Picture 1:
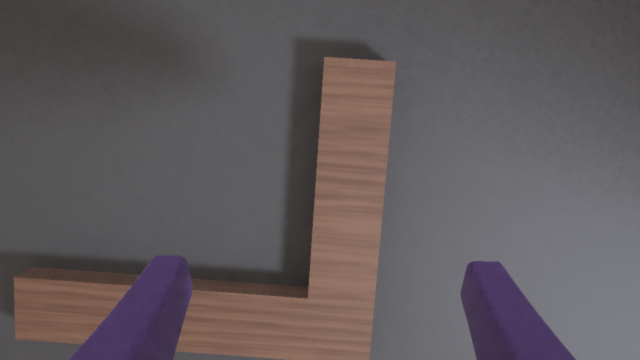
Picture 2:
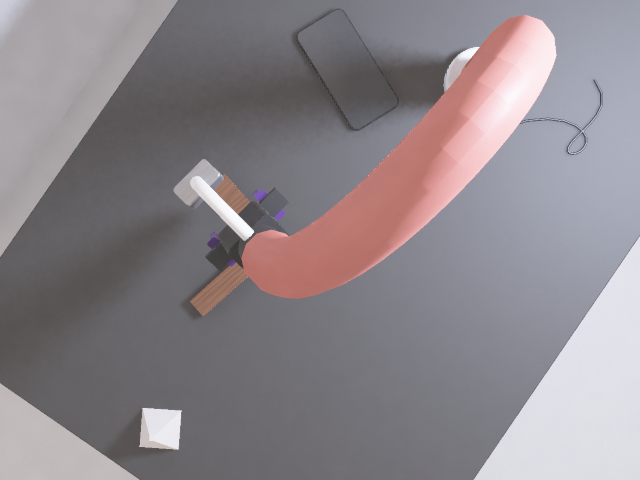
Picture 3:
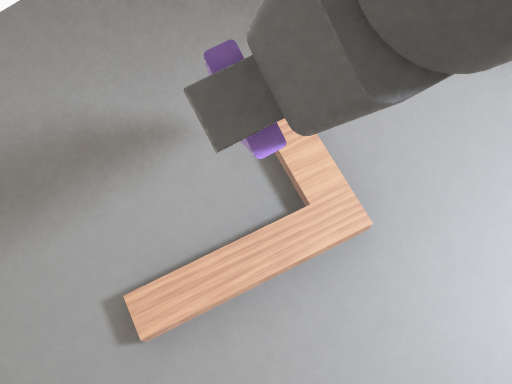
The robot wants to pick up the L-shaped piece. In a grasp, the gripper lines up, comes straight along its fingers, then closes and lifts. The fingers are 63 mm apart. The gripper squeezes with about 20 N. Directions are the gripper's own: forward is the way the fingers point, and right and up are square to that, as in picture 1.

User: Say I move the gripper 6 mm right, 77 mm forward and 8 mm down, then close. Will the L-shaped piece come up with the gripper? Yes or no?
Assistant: Yes

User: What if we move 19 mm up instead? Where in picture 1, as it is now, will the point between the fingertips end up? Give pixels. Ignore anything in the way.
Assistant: [327, 210]

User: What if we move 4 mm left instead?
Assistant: [309, 275]

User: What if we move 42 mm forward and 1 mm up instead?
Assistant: [327, 174]

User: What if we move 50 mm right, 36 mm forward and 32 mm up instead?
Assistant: [526, 86]
